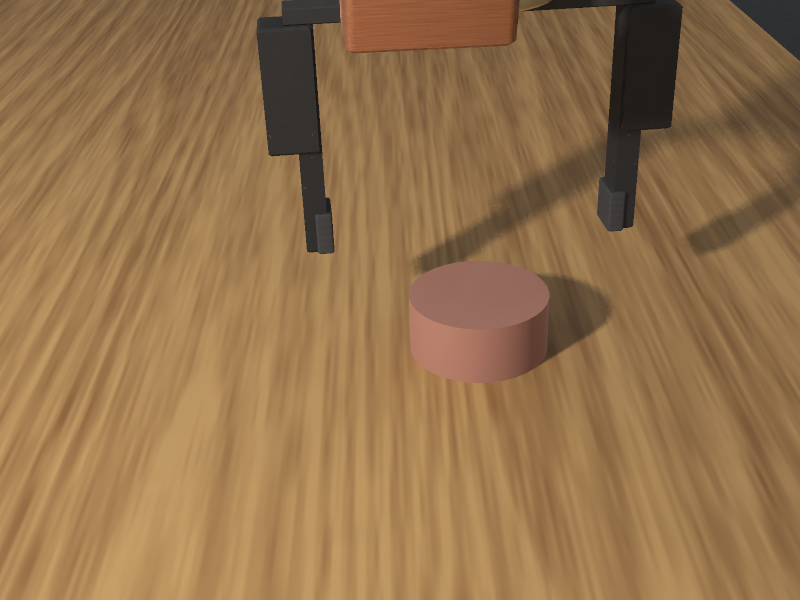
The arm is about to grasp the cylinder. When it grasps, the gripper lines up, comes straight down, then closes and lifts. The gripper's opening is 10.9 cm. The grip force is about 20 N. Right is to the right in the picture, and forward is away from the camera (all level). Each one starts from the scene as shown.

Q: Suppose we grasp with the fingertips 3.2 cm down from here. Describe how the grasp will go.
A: It slips out as the fingers close.

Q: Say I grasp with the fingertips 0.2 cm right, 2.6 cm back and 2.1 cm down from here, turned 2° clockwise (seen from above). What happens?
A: It's held firmly, and lifts cleanly.

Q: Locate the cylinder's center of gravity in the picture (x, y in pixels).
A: (478, 319)

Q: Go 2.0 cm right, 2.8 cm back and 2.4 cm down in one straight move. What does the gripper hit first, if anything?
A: Nothing

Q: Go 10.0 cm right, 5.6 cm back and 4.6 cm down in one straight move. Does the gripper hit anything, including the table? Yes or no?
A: Yes

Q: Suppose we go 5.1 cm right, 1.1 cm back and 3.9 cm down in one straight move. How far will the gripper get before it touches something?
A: About 3.8 cm

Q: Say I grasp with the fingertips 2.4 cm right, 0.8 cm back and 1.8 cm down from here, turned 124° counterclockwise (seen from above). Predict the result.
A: It slips out as the fingers close.

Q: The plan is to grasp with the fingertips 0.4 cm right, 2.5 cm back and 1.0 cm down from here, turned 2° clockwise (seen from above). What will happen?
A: The fingers miss it, and close on air.

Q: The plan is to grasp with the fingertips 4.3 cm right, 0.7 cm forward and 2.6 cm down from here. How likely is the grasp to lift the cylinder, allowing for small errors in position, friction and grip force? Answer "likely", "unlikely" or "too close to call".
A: unlikely

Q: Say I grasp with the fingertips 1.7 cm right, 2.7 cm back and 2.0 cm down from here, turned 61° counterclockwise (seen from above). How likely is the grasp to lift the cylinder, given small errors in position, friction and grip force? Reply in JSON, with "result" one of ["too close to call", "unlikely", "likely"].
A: {"result": "likely"}

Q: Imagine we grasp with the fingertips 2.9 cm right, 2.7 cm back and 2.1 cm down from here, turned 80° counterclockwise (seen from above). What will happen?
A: It slips out as the fingers close.

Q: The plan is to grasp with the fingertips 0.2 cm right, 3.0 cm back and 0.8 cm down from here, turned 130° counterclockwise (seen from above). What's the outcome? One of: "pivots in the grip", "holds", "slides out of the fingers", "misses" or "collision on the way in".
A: misses

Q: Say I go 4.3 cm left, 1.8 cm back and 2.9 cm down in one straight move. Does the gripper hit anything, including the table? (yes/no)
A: yes

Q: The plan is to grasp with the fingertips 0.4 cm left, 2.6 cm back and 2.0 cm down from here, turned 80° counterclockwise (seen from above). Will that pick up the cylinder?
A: Yes.
